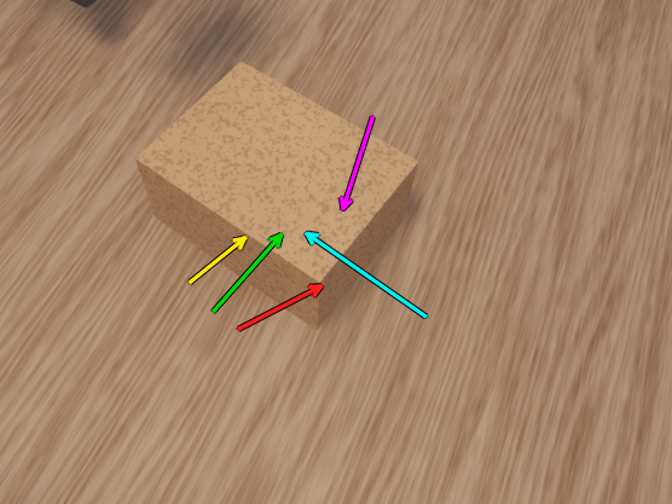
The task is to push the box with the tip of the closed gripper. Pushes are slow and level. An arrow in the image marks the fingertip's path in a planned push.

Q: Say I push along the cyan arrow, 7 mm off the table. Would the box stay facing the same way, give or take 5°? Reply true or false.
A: true
